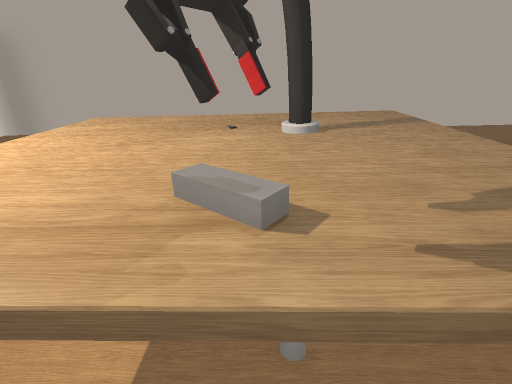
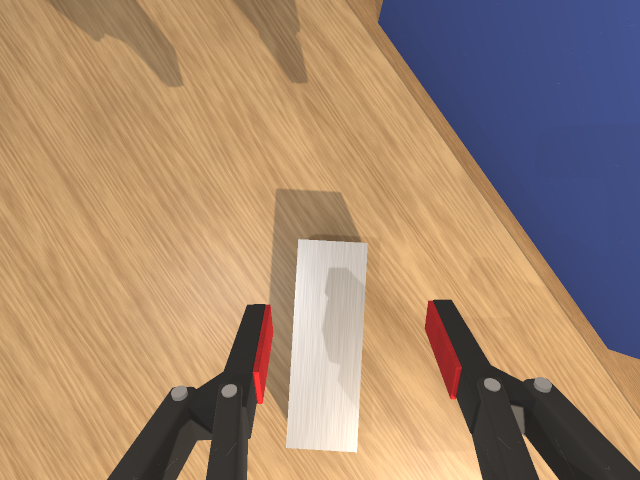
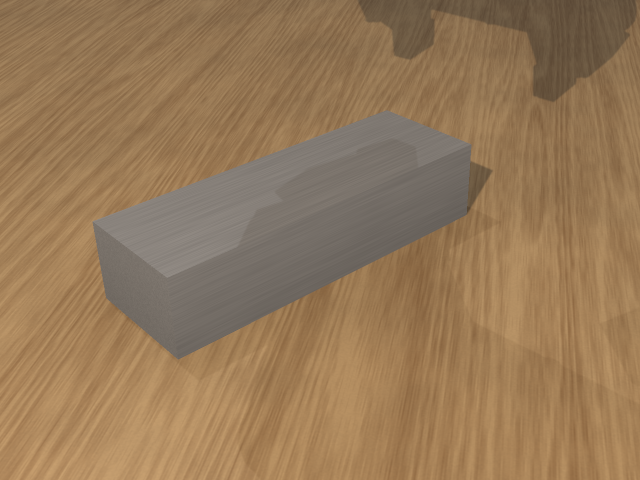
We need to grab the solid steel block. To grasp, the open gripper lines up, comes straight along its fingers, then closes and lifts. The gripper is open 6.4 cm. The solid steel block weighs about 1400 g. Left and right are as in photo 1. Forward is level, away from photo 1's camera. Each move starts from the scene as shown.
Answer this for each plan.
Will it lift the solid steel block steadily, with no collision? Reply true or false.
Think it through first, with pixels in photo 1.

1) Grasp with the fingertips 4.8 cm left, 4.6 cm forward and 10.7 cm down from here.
Open fingertips: [183, 199] and [222, 181]
Their height above the table: 0.9 cm
Way in: clear.
The fingers overlap it by 2.9 cm from their tips.
Width at the pads: 4.5 cm
Once gripped, the pads press on it head-on.
Weight: about 1400 g
Center of mass: [226, 191]
That's more twist than the pads can resist.
Answer: false

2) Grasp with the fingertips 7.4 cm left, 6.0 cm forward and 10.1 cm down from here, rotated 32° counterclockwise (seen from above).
Open fingertips: [175, 192] and [190, 172]
Their height above the table: 1.4 cm
Way in: clear.
The fingers overlap it by 1.8 cm from their tips.
They meet a corner or a slope.
That's too steep for friction to hold.
Answer: false

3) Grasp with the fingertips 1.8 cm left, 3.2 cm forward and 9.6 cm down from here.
Open fingertips: [208, 195] and [246, 176]
Their height above the table: 1.9 cm
Way in: clear.
The fingers overlap it by 1.7 cm from their tips.
Width at the pads: 4.5 cm
Once gripped, the pads press on it head-on.
Weight: about 1400 g
Center of mass: [226, 191]
The pads can hold that.
Answer: true
